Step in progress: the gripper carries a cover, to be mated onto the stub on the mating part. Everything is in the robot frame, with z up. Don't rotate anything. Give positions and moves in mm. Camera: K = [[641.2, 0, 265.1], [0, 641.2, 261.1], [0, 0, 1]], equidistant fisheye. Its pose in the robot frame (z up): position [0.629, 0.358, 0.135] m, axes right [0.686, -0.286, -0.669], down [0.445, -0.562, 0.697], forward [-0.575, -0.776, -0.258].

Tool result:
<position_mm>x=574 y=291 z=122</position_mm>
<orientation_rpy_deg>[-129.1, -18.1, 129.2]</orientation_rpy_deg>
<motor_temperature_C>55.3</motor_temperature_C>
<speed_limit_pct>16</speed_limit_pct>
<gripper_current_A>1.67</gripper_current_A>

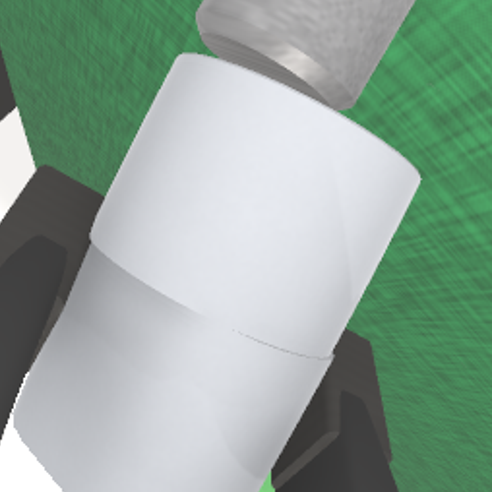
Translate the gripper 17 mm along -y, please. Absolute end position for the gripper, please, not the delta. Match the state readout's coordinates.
x=574 y=274 z=122

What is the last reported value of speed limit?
16%
